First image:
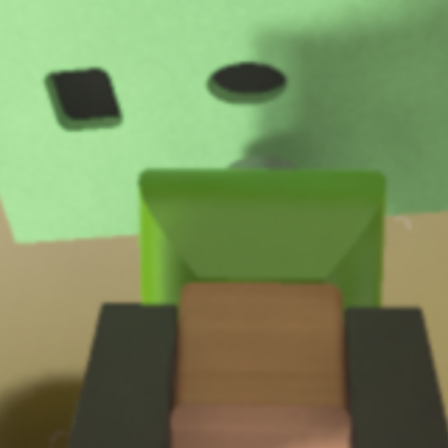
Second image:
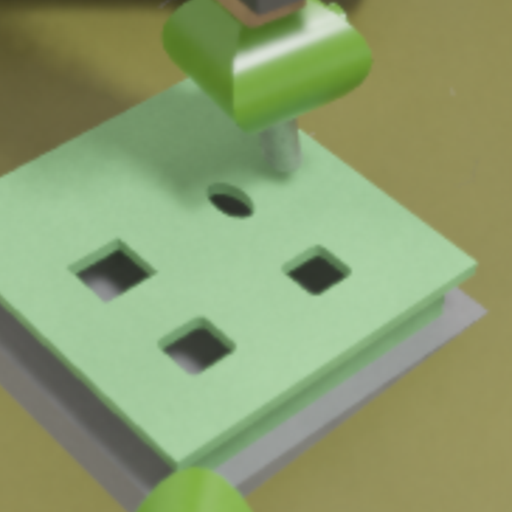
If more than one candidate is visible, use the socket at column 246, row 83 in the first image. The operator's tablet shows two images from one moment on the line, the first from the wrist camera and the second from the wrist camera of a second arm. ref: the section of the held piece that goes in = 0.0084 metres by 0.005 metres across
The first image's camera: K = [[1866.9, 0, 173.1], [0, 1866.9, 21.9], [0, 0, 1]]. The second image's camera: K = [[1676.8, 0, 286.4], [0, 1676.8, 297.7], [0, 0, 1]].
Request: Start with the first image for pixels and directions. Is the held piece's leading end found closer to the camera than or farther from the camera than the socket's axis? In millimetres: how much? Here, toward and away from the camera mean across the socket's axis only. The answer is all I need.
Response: farther, 8.4 mm
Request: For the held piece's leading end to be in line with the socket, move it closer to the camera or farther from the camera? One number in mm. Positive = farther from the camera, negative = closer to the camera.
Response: -8.4
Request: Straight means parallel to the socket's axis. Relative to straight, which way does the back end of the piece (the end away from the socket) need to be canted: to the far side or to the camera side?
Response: Far side
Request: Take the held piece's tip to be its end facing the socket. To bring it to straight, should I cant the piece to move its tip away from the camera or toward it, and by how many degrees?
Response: Tip toward the camera, 7.1°
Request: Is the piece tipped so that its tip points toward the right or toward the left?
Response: Its tip points toward the left.
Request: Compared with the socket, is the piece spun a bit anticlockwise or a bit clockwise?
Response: clockwise
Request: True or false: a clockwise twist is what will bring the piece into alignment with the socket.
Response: False
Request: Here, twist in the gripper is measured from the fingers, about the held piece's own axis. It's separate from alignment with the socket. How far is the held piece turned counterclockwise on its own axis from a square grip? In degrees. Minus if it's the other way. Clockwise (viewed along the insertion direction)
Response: 0.0
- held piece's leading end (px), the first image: [261, 175]
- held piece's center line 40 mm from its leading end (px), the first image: [260, 420]
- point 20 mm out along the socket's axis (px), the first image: [204, 196]
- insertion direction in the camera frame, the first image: [0.23, -0.50, 0.84]
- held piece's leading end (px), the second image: [282, 158]
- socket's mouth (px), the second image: [230, 200]
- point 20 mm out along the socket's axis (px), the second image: [229, 90]
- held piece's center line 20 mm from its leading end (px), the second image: [262, 36]
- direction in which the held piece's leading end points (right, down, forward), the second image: [0.14, 0.77, 0.62]
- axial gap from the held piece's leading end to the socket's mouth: 2.5 mm
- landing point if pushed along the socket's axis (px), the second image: [282, 171]
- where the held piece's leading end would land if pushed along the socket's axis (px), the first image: [266, 161]
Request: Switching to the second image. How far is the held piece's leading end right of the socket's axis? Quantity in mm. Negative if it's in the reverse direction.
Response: +7.4
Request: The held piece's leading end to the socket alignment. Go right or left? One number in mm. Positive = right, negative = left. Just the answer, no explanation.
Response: -7.4
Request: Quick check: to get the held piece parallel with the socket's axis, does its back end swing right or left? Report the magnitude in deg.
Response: right, 8.6°
